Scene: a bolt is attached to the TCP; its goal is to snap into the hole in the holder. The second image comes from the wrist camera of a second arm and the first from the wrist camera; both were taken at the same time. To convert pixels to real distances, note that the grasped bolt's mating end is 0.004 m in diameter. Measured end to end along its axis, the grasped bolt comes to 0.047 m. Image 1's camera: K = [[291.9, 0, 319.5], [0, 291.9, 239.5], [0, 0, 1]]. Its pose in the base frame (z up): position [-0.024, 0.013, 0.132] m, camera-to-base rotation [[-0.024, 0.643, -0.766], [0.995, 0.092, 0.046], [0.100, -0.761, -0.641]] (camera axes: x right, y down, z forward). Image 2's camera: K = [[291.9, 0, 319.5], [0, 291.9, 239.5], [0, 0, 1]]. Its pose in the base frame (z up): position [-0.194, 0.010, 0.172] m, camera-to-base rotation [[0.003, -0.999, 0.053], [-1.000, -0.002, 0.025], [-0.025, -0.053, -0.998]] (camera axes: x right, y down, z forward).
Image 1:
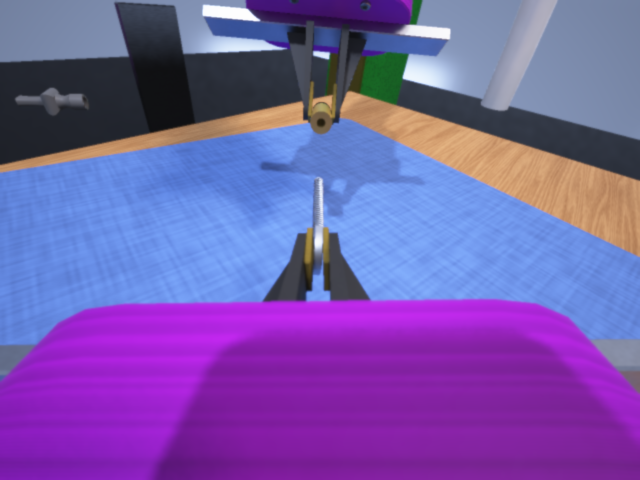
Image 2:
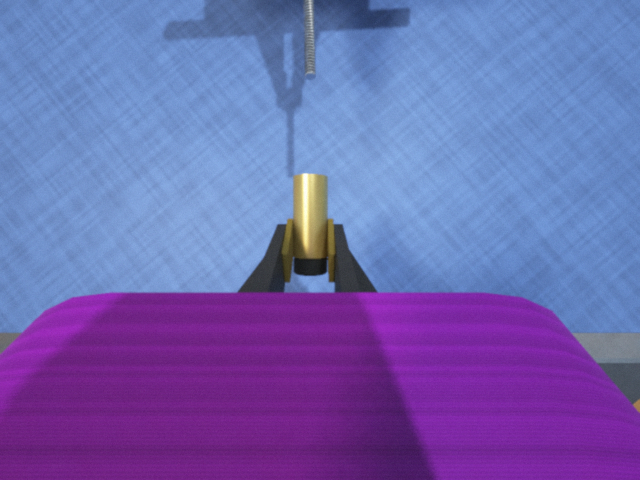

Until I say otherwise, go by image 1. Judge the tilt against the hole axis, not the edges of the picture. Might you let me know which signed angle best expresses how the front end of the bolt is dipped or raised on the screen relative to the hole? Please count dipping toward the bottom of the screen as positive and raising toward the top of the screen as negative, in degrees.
-11.7°
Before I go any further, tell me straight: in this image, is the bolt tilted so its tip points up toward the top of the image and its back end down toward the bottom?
Yes
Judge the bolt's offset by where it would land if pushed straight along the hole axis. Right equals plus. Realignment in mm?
1 mm
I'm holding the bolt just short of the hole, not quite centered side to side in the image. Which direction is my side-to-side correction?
Rightward.
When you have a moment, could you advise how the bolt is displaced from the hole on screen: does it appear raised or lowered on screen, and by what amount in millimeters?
Lowered, 15 mm
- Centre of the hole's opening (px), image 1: (321,123)
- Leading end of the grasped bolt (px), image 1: (318,181)
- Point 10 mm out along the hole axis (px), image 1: (320,127)
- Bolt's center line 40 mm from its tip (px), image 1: (317,253)
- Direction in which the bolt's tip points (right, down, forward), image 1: [0.00, -0.71, 0.71]
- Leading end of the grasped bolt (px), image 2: (310,76)
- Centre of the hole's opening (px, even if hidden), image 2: (310,176)
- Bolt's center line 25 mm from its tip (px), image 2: (308,13)
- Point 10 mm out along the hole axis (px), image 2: (310,143)
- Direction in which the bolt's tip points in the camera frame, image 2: [0.02, 0.99, -0.14]
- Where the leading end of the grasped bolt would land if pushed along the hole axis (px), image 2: (310,183)
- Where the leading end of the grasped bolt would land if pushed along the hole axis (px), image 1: (319,153)
